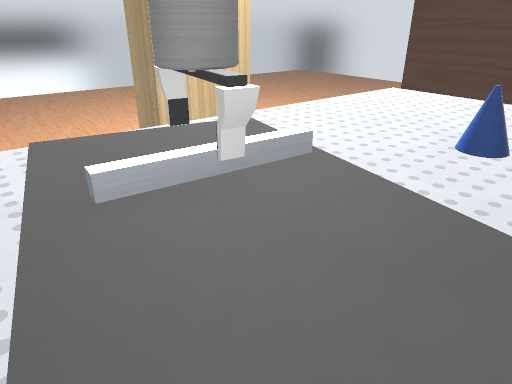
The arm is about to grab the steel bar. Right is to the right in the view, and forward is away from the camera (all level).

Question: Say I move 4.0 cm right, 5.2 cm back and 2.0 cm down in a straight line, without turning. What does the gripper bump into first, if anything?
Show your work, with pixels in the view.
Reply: Path of the gripper's tip: [201, 138] to [255, 193]
Height above the table: 2.7 cm to 0.7 cm
After 4.0 cm, a finger hits the steel bar at [213, 142].
Answer: The steel bar
